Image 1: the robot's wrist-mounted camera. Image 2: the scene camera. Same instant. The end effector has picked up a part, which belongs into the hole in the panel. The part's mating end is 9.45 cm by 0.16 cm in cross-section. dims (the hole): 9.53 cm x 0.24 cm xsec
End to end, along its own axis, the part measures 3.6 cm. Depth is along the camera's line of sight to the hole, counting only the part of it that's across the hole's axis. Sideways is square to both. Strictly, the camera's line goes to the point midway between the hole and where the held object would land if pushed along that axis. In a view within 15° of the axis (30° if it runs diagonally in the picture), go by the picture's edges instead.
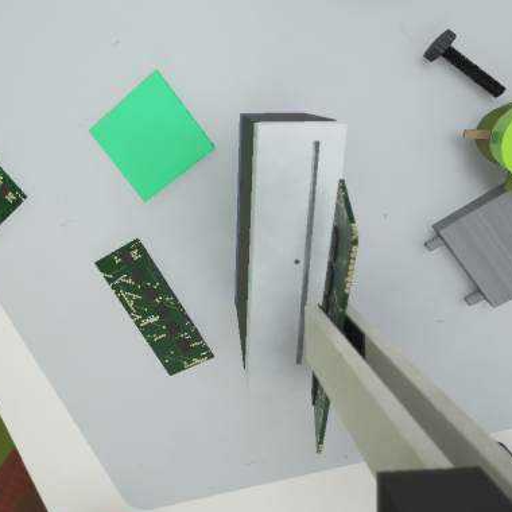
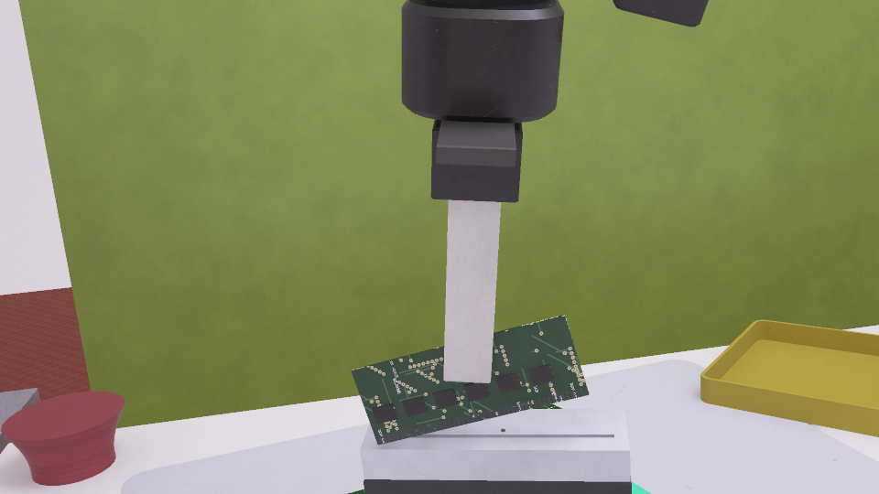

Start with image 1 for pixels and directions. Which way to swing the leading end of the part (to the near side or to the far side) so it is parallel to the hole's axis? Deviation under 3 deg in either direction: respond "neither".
far side

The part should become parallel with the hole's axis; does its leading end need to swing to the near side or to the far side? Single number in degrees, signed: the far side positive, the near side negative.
8

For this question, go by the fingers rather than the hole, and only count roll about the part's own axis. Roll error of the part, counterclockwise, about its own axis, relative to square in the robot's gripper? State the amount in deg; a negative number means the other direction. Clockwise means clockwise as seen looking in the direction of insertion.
-1

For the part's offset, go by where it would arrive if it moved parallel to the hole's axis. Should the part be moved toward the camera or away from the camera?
toward the camera

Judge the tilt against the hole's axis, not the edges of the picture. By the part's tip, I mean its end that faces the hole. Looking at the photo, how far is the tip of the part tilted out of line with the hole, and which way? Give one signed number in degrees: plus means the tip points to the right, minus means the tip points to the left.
14°

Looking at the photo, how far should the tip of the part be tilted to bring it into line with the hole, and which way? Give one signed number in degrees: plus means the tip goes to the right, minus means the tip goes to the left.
-14°

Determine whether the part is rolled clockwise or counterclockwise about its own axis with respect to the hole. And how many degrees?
1 deg counterclockwise

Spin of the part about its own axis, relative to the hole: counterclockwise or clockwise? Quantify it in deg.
1 deg counterclockwise

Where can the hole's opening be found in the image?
[307, 261]

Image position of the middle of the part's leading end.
[325, 292]

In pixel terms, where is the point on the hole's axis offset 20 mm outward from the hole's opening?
[318, 282]

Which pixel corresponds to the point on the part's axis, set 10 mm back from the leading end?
[327, 310]

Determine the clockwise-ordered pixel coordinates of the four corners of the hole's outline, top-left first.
[313, 145], [319, 145], [301, 361], [296, 361]

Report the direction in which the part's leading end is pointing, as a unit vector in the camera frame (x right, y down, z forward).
[0.21, -0.53, 0.82]

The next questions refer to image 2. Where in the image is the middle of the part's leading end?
[480, 420]

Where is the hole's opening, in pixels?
[502, 436]

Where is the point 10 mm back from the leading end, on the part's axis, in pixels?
[473, 399]

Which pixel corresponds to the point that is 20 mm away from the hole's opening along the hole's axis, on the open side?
[499, 396]

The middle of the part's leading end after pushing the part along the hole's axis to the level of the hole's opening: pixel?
[482, 442]

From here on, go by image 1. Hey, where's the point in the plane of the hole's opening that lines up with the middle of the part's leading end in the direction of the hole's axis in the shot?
[318, 280]

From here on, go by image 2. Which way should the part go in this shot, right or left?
It should go right.

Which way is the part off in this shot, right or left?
It's off to the left.

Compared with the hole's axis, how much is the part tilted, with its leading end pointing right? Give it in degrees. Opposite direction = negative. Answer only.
13

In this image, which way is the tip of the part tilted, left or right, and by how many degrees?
Right, 13 degrees

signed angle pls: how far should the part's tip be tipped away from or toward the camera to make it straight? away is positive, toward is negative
+10°

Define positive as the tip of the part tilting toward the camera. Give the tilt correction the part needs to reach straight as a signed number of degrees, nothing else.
-10
